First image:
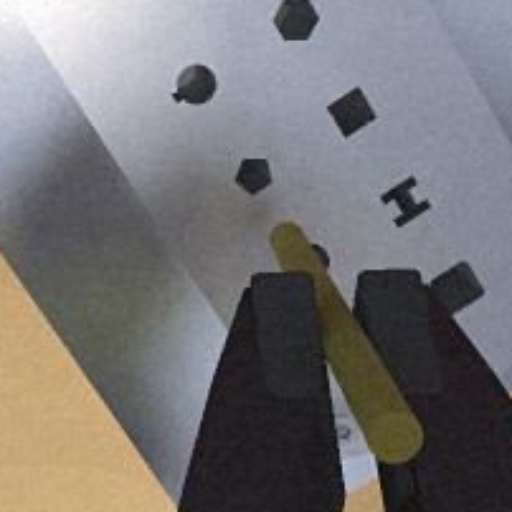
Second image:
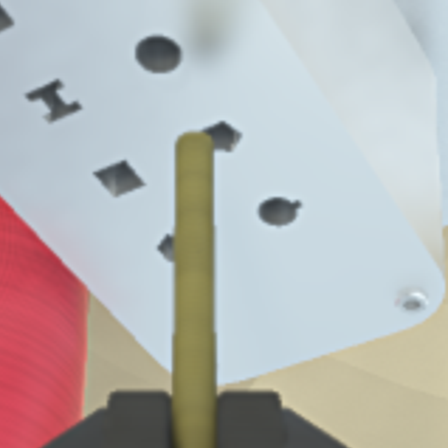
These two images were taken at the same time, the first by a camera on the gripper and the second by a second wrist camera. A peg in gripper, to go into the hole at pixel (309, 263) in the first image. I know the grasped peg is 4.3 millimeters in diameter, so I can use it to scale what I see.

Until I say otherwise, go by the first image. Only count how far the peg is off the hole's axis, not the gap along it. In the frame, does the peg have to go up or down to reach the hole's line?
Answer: It has to go down in the frame.
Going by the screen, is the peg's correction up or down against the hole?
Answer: The correction is down on the screen.
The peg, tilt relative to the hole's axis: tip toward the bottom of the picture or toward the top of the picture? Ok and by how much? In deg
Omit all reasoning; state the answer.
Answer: 1° up
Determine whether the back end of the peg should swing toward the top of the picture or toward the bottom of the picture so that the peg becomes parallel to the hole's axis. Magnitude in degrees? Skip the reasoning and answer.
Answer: 1° up
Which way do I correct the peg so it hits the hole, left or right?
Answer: right
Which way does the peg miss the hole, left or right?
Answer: left
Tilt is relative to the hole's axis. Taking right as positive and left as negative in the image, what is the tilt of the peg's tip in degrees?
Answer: 4°
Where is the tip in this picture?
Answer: (286, 238)
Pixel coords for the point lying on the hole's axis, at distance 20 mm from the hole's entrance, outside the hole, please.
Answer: (345, 302)
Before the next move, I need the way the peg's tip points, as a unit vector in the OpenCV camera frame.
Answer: [0.01, -0.28, 0.96]
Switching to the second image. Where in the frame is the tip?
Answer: (194, 145)
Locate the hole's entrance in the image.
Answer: (158, 54)
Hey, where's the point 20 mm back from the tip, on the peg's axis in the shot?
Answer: (194, 277)
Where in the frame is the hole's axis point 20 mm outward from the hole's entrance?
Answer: (140, 177)
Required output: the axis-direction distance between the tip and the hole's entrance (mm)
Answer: 9
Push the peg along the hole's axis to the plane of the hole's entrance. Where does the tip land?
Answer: (200, 93)
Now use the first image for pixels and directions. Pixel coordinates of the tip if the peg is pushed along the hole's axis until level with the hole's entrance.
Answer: (273, 224)
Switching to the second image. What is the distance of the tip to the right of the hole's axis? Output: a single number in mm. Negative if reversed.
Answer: 5
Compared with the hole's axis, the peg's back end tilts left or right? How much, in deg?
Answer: 4° right
